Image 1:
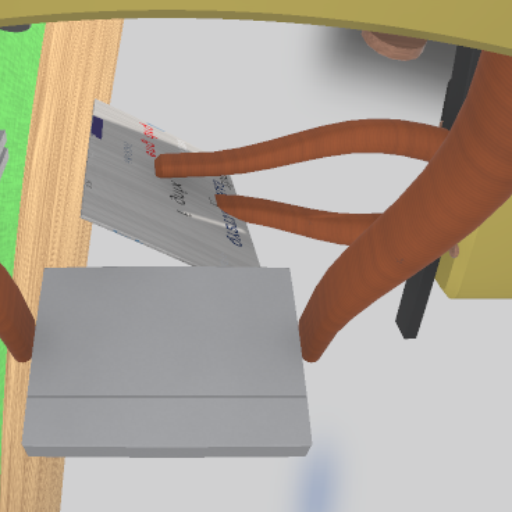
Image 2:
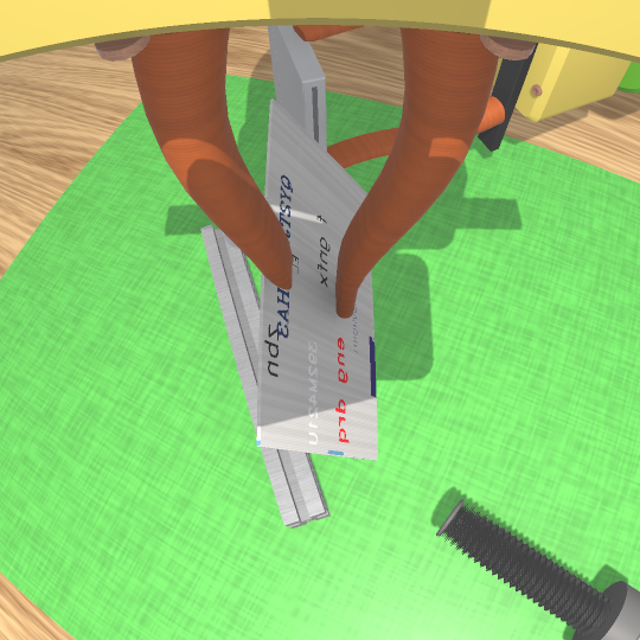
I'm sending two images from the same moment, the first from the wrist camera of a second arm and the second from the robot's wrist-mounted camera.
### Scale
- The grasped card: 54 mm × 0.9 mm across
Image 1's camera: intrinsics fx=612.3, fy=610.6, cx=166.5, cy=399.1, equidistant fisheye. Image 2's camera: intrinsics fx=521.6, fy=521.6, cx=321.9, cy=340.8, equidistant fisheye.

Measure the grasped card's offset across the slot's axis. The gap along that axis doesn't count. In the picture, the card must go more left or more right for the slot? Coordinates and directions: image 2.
More left
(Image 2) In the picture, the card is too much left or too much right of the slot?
Too much right
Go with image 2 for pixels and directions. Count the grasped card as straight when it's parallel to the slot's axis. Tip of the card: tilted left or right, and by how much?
Right by 16°
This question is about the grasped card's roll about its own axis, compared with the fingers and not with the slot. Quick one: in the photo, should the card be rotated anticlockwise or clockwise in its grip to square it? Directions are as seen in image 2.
It should be rotated clockwise in its grip.
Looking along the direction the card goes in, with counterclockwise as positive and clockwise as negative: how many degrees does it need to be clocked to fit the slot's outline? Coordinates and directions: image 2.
-30°
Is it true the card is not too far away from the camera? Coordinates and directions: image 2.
Yes
